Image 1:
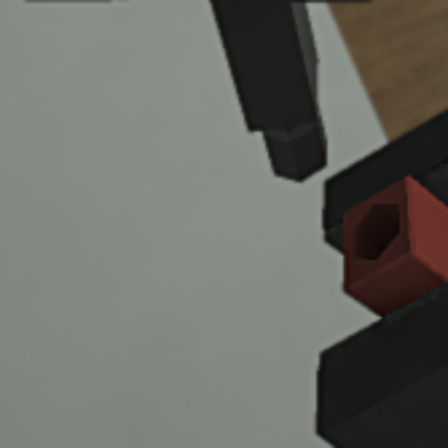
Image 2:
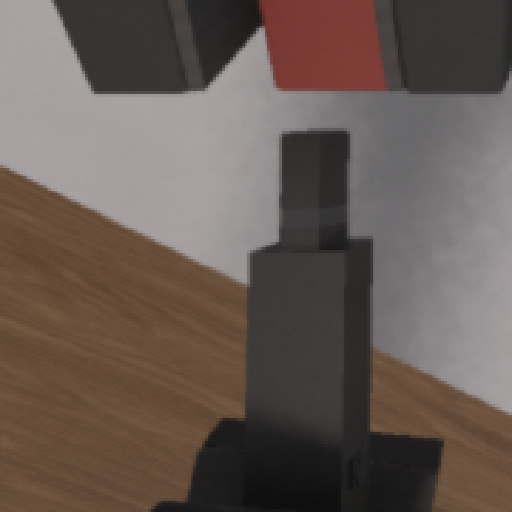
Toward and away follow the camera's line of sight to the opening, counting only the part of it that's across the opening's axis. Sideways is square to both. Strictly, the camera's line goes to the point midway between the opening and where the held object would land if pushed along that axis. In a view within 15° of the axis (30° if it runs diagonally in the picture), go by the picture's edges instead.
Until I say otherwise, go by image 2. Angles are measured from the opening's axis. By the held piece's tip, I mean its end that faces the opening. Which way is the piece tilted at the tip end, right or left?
Right
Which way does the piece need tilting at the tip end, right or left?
Left
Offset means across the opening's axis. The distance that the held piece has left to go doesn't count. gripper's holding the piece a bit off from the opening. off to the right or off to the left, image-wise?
to the left
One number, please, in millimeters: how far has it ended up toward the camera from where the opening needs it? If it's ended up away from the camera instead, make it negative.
-5.0 mm
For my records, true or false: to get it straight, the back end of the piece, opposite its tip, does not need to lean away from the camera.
False
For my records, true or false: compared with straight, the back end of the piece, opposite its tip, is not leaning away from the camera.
True
